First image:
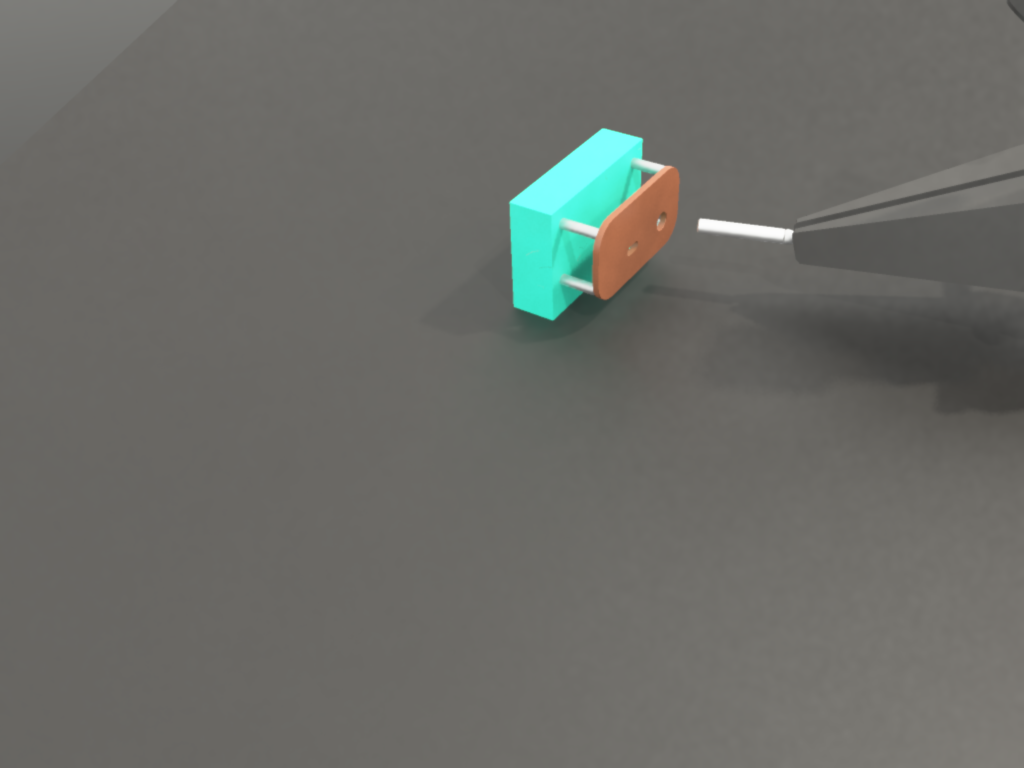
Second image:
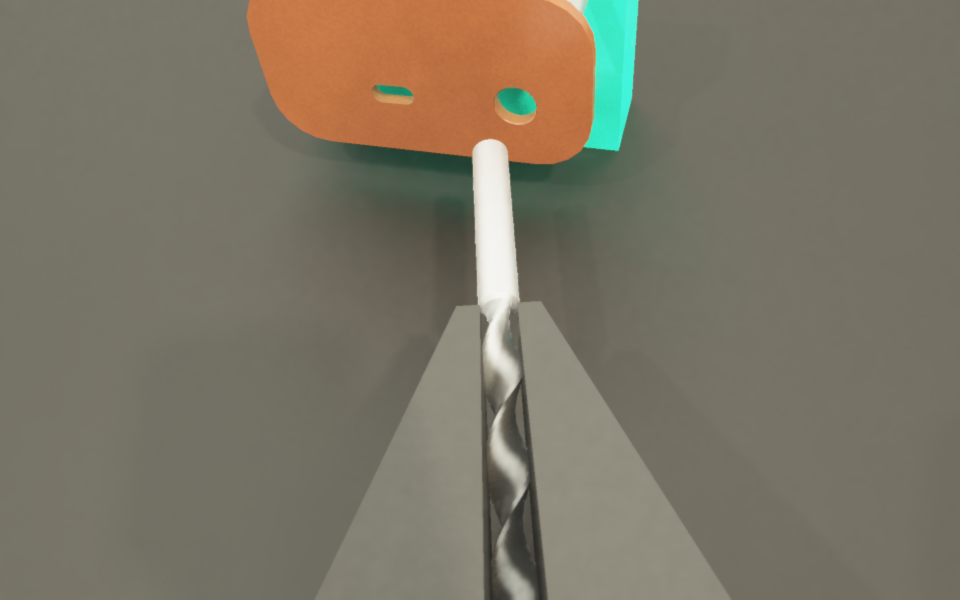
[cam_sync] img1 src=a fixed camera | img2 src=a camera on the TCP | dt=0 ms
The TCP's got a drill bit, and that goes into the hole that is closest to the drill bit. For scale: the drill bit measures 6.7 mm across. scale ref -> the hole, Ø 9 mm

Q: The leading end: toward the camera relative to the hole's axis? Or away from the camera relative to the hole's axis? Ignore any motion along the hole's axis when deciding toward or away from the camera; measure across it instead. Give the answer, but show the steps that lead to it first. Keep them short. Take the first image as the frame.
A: The first image: leading end at [698, 225], hole at [661, 221]
The second image: leading end at [489, 151], hole at [515, 106]
Let g be the gap along the axis, d the offset away from the first image's camera, and s the offset downward in the first image
s ≈ -2.6 mm
In the first image it looks 16.3 mm out along the axis: 0.92 g + 0.38 d = 16.3
In the second image it looks -1.4 mm across the axis (right is positive): 0.97 d - 0.23 s = -1.4
Solving: g = 18.6 mm, d = -2.1 mm
Answer: Toward
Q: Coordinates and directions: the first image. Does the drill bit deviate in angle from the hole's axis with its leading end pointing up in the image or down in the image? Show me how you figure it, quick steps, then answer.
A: Leading end at [698, 225]
30 mm back along its center line: [764, 234]
If it were straight, that would be at [759, 243]
The difference has a component of 10.8 px up in the image
At about 2.28 px/mm, that's 10.8 / 2.28 = 4.7 mm
Its rear end leans asin(4.7 / 30) = 9° that way, so its leading end points down in the image
Answer: Down
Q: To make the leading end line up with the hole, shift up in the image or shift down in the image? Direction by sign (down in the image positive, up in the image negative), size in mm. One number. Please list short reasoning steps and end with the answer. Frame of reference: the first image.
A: Leading end at [698, 225], hole at [661, 221]
Gap along the axis ≈ 18.5 mm
Pushed straight in, it lands at [661, 215]
Its miss has a component of 5.6 px up in the image
Scale that way ≈ 2.2 px/mm
Offset = 5.6 / 2.2 = 2.5 mm
Answer: 2.5
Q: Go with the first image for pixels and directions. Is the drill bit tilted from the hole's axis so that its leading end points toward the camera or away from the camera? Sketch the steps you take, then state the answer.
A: If it were straight, the drill bit would be seen about 69° from end-on
It's seen about 84° from end-on
Its rear end leans 84 - 69 = 15° away from the camera, so its leading end points toward the camera
Answer: Toward
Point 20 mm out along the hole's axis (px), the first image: [700, 232]
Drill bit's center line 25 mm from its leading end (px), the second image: [495, 245]
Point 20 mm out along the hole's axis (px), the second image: [490, 169]
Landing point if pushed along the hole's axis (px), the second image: [513, 93]
